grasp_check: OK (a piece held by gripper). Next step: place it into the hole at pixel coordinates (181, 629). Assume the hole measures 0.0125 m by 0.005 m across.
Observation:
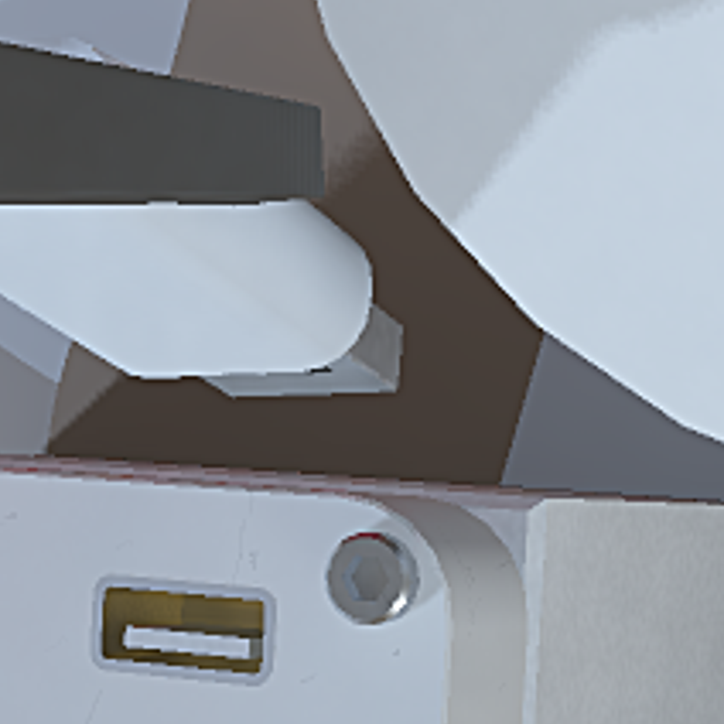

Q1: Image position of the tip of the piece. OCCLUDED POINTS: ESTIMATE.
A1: (316, 362)
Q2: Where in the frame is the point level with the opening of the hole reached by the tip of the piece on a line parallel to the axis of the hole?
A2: (362, 368)
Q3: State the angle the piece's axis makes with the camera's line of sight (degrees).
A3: 30.1
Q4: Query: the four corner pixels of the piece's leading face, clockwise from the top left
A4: (236, 332), (404, 325), (398, 392), (230, 398)
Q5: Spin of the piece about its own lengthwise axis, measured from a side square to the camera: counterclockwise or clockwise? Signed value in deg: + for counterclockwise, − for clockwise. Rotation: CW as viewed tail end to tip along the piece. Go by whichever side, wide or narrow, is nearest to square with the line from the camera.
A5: 33.7
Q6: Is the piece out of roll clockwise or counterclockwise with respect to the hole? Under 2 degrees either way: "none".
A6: Counterclockwise
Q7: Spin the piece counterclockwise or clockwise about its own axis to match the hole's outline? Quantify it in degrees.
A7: 4.7 degrees clockwise
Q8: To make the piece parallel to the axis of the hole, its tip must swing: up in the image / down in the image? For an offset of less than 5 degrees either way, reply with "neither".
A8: Up
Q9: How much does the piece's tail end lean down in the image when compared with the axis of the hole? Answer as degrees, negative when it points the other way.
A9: -13.8
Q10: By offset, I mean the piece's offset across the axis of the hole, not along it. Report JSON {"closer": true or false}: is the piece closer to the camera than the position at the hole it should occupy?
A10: {"closer": true}
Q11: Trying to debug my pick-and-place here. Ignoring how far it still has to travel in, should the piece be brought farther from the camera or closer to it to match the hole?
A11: Farther
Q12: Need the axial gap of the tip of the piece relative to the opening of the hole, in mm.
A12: 7.4
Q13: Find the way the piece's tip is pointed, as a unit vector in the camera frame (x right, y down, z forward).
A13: [0.47, 0.30, 0.83]
